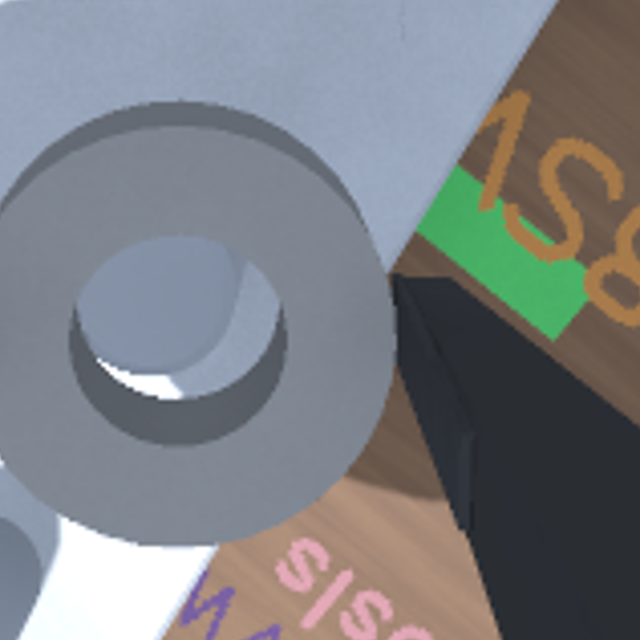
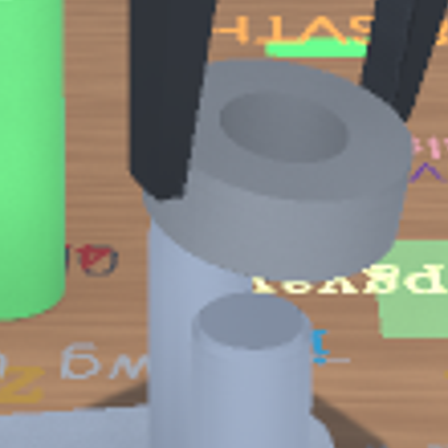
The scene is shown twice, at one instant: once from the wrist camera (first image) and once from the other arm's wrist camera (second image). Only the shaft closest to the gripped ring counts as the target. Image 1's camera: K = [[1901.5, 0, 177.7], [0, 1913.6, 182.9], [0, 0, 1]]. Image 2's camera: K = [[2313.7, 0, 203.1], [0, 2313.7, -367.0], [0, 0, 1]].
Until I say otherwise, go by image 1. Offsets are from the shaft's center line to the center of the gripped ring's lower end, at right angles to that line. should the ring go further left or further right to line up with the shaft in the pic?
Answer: further left
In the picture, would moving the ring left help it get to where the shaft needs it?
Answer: Yes
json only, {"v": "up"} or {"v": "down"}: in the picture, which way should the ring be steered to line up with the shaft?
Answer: {"v": "down"}
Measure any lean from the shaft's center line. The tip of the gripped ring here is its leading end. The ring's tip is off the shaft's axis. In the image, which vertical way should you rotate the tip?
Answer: Down
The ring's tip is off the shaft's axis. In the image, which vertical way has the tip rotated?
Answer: Up
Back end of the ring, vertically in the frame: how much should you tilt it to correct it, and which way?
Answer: 7.9°, up
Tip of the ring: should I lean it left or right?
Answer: Right.
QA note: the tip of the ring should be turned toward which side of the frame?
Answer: Right
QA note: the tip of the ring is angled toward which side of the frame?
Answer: Left
